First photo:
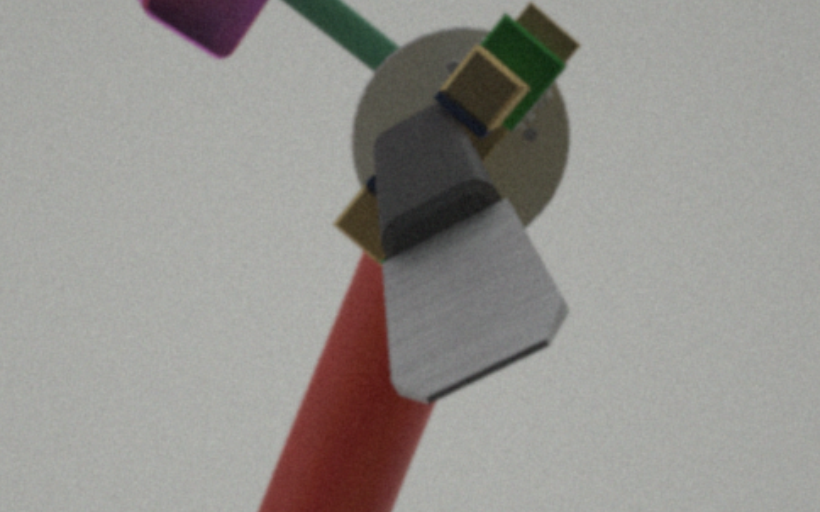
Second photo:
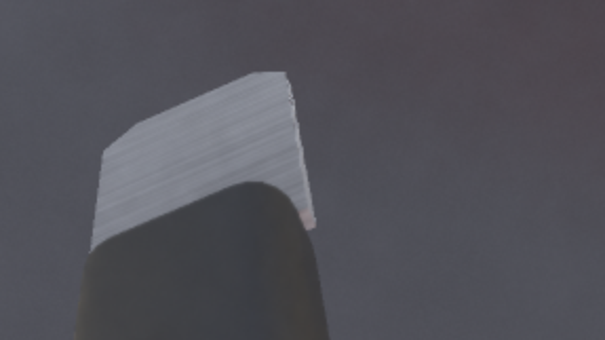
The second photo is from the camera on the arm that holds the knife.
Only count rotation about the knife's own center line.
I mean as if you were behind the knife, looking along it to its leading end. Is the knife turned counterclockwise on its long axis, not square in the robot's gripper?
Yes

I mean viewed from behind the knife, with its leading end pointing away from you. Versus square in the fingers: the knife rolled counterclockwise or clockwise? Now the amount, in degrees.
23° counterclockwise

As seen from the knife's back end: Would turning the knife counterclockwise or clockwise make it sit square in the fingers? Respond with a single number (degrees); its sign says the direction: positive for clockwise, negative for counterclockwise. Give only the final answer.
23

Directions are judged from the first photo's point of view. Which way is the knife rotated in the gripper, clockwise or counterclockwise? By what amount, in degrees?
23° clockwise
